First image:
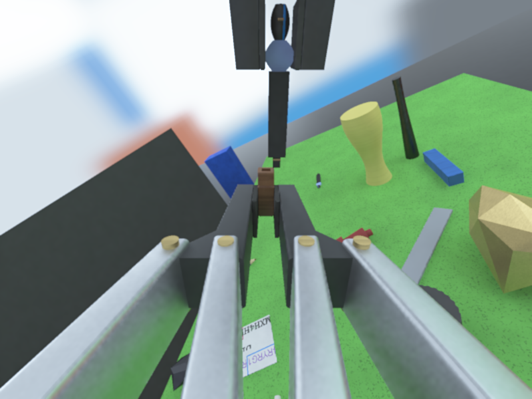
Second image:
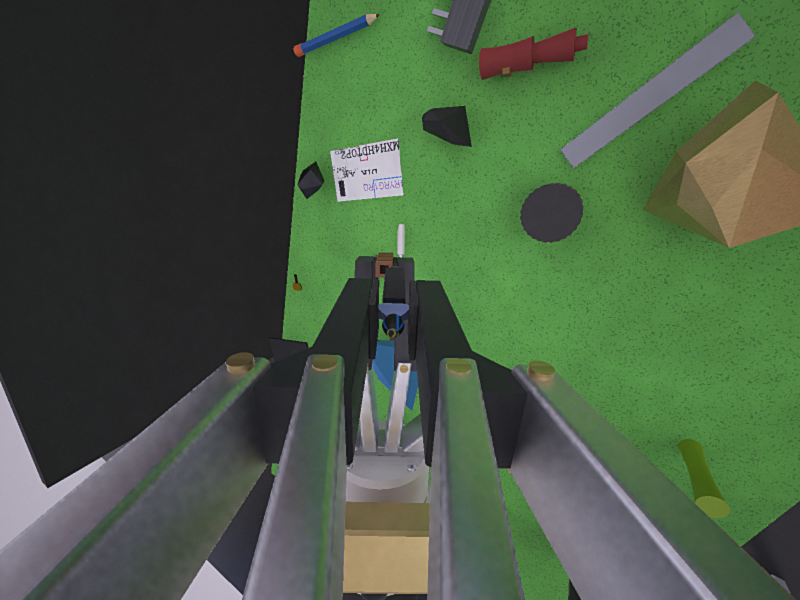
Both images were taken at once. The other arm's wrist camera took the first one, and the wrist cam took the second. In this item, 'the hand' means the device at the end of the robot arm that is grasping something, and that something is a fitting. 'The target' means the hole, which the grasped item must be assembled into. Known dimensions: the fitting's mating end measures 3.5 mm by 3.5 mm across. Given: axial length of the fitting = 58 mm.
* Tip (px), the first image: [276, 166]
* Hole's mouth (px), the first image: [266, 169]
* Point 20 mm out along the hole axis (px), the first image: [266, 125]
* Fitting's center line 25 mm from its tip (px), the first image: [277, 110]
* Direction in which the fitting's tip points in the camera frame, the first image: [0.00, 0.85, 0.53]
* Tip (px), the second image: [394, 269]
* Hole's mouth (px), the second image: [384, 269]
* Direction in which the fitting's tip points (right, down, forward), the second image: [0.00, -0.40, 0.92]
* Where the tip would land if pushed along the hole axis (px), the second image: [394, 269]
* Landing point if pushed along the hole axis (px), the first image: [276, 169]
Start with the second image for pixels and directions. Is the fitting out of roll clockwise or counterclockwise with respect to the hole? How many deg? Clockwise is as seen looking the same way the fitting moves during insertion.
Hard to tell from this view: somewhere between 23° clockwise and 8° counterclockwise. A closer look or another angle would help.
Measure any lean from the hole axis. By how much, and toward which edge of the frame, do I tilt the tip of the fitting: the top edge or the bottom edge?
6° toward the bottom edge
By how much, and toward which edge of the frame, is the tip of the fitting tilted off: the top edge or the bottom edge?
6° toward the top edge
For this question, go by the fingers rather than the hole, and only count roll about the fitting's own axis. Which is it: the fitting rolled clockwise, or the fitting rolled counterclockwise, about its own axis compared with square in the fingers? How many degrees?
Unclear from this view: somewhere between 7° clockwise and 24° counterclockwise. I'd look again from closer, or from another side.
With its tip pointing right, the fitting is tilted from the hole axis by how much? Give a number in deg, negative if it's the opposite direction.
0
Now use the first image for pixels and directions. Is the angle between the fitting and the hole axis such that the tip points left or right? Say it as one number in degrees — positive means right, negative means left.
0
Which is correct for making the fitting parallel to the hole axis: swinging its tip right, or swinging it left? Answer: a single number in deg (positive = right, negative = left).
0
